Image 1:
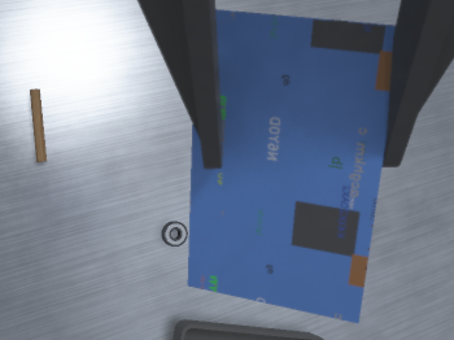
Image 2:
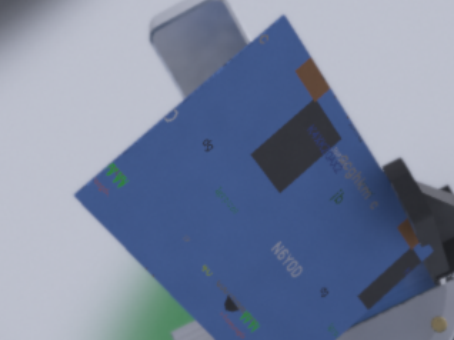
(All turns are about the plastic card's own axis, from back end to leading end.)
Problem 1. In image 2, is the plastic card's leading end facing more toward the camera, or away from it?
Toward
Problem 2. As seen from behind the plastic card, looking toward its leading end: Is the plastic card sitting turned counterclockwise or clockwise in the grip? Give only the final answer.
Clockwise
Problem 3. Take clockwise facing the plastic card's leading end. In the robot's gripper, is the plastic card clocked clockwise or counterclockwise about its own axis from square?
Counterclockwise
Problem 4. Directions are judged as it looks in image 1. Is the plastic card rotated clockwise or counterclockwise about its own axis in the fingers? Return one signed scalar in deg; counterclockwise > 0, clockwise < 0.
-16.6
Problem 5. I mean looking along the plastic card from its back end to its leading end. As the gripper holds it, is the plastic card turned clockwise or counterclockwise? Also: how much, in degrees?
16.6° clockwise
